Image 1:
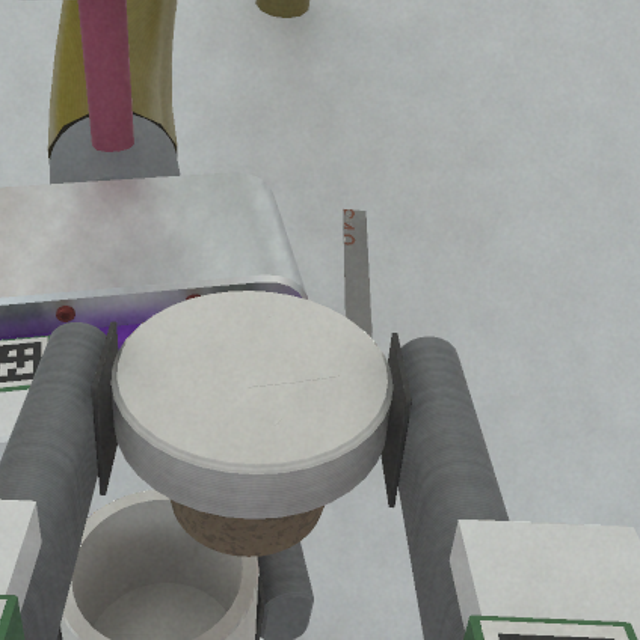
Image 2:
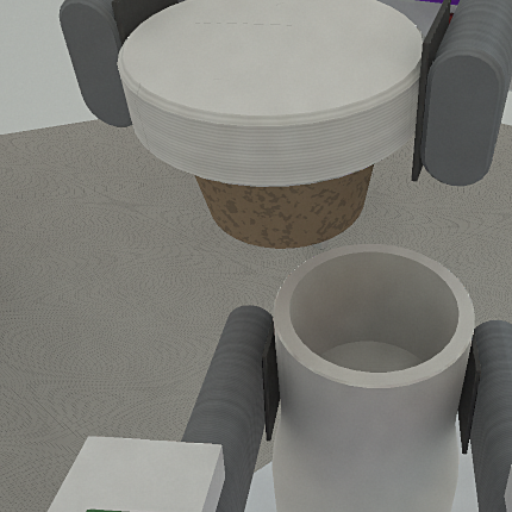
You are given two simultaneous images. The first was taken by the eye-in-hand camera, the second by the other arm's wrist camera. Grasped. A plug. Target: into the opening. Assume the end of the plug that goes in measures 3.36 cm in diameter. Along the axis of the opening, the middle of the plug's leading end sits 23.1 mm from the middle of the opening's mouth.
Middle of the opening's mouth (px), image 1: [158, 567]
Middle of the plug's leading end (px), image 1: [247, 493]
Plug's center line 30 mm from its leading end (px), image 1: [252, 366]
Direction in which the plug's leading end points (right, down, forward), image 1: [-0.03, 0.87, 0.49]
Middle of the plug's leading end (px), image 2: [287, 197]
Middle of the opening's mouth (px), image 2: [374, 306]
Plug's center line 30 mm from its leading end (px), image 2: [275, 40]
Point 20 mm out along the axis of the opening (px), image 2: [378, 227]
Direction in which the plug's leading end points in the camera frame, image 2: [-0.01, 0.74, 0.67]
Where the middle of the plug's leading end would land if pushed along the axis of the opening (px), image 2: [292, 288]
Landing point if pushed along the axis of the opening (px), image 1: [244, 571]

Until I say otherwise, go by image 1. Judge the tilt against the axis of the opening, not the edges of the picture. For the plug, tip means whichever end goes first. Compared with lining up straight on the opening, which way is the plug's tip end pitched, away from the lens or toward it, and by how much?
Toward the lens, 2°

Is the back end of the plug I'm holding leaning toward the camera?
No.

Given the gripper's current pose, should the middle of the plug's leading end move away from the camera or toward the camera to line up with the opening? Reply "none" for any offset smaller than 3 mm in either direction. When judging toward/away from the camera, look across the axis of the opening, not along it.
none

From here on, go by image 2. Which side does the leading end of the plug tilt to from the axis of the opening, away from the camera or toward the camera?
Away

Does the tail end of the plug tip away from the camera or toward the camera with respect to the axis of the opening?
Toward
